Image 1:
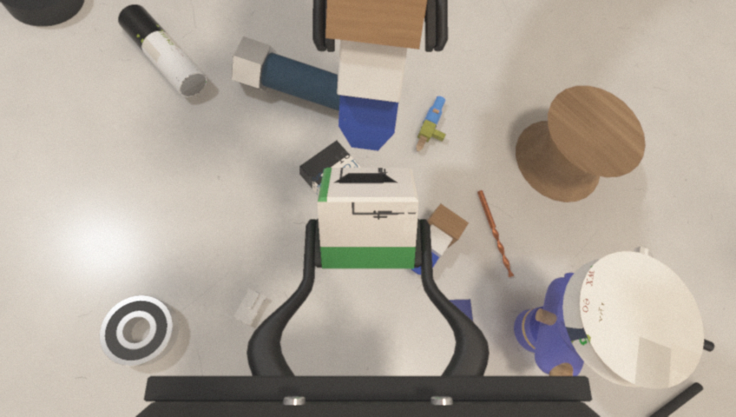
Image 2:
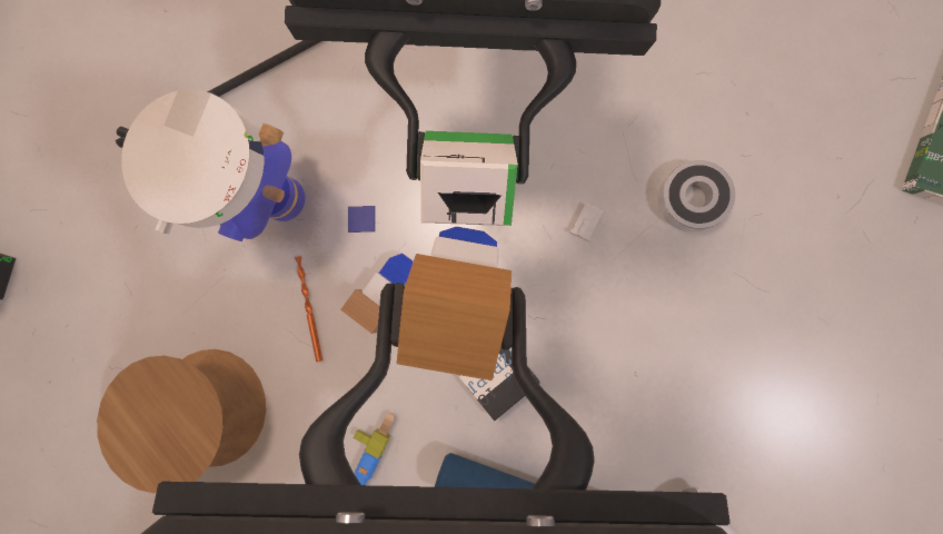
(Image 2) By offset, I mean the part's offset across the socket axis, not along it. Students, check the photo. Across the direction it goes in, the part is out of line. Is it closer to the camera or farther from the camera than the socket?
Farther
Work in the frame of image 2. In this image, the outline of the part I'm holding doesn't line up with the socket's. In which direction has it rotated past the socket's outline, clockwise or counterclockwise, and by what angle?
Clockwise, 6°.
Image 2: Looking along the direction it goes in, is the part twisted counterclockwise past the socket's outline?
No.
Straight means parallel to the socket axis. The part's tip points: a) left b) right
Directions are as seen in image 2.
b
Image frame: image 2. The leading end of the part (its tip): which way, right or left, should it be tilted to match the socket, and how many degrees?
Left, 6°
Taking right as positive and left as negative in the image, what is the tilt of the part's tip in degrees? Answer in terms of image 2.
6°
